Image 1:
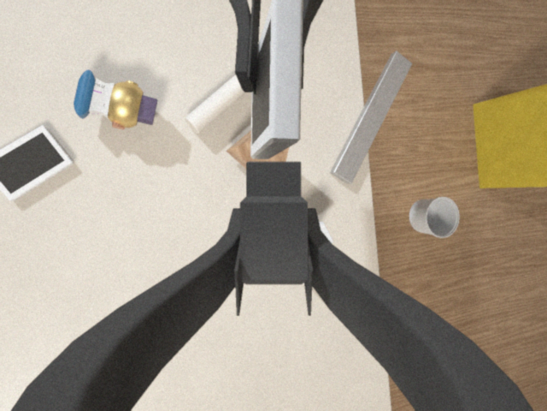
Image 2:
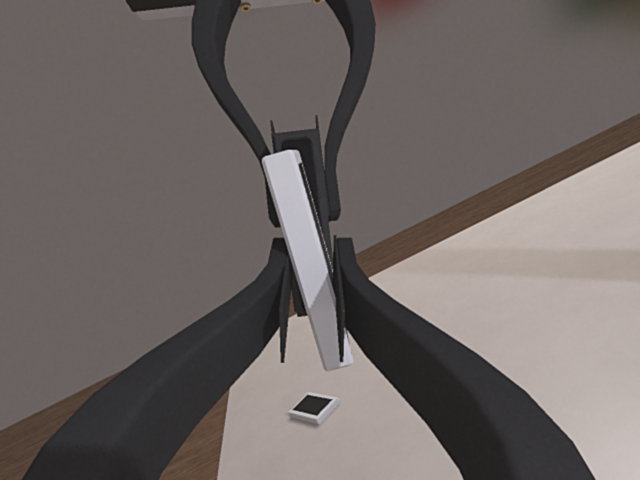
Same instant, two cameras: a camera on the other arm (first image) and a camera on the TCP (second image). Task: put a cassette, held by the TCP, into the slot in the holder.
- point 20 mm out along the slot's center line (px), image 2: [305, 237]
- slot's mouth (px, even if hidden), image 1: [274, 167]
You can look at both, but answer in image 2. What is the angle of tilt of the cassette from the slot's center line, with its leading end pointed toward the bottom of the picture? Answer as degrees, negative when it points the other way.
-1
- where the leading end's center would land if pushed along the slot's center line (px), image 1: [270, 168]
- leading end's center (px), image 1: [270, 152]
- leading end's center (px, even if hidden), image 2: [310, 237]
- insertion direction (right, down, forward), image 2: [-0.04, -0.17, 0.99]
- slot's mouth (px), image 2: [305, 227]
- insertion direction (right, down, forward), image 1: [0.00, 1.00, 0.03]
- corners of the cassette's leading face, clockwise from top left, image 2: [277, 157], [296, 152], [341, 312], [324, 316]
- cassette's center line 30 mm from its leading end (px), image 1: [272, 64]
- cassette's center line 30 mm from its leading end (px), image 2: [309, 257]
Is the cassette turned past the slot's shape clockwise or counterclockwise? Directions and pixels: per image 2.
counterclockwise
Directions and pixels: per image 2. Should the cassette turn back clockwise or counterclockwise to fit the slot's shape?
clockwise
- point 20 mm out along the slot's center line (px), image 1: [274, 107]
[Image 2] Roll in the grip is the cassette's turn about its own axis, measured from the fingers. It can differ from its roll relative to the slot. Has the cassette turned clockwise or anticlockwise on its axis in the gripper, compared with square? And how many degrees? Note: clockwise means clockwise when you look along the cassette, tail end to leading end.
anticlockwise, 16 degrees
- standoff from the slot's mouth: 5 mm
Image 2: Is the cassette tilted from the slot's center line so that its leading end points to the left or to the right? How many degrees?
right, 1 degree
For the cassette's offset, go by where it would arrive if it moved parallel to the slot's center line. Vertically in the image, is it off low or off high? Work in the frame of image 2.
Low
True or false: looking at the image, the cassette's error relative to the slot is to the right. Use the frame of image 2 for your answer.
True
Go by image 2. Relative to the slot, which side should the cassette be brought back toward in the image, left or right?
Left
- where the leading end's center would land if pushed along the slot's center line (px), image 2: [310, 234]
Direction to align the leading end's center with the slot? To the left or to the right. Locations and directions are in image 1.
right
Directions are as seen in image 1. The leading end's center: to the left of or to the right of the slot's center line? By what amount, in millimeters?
left, 1 mm
